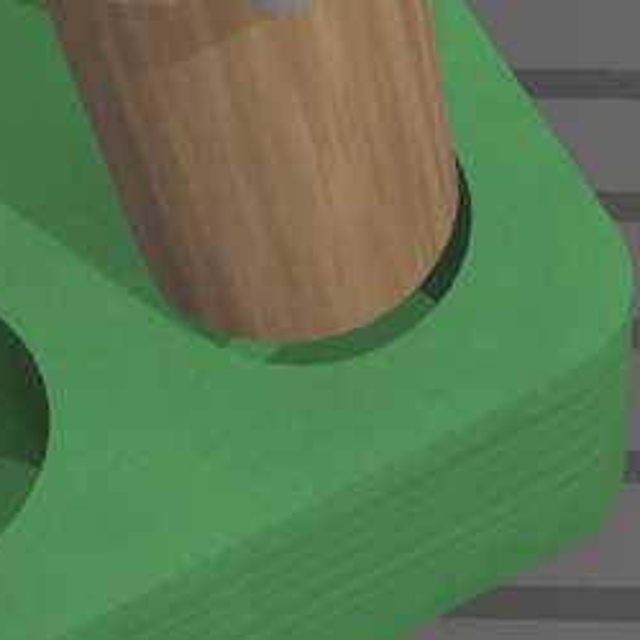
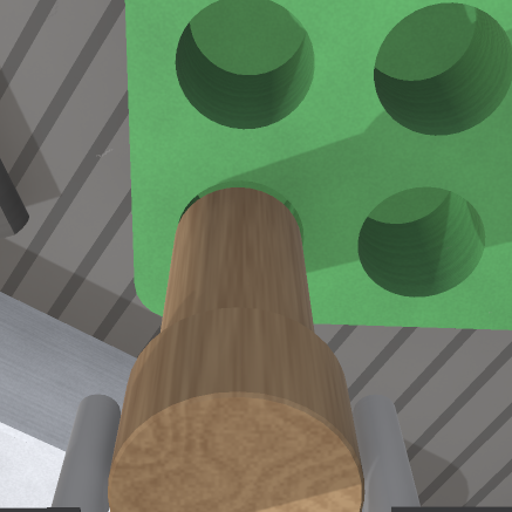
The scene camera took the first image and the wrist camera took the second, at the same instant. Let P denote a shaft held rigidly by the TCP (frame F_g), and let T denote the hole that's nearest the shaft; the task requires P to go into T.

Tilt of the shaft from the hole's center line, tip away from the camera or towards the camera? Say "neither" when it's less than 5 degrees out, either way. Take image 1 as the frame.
neither

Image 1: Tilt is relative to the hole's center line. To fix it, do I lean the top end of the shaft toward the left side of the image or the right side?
Right side

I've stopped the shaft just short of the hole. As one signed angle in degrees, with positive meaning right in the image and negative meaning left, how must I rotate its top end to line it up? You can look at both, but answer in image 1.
2°

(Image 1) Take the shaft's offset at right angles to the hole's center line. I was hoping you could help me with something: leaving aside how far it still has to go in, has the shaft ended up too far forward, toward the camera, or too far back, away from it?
forward

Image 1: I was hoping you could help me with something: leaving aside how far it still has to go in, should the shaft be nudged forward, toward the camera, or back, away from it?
back

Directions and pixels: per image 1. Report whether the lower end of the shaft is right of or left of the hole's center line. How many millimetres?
Left, 1 mm

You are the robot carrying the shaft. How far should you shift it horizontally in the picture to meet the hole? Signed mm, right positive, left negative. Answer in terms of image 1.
+1 mm
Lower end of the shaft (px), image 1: (294, 197)
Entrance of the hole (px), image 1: (307, 218)
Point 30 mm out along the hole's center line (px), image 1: (272, 22)
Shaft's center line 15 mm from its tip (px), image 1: (269, 101)
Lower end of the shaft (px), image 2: (238, 245)
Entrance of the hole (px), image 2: (240, 237)
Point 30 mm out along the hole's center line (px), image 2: (236, 313)
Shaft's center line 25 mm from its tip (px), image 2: (237, 305)
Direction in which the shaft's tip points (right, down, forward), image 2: [-0.02, -0.39, 0.92]
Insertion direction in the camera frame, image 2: [0.01, -0.42, 0.91]
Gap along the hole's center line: 5 mm
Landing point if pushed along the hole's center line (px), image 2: (238, 234)
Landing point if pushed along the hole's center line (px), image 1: (299, 226)

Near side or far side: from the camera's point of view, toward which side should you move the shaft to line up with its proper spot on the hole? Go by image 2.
Far side

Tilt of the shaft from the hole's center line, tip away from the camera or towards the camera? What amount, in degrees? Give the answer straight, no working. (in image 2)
Away, 2 degrees

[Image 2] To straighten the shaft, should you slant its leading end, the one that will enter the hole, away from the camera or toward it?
toward
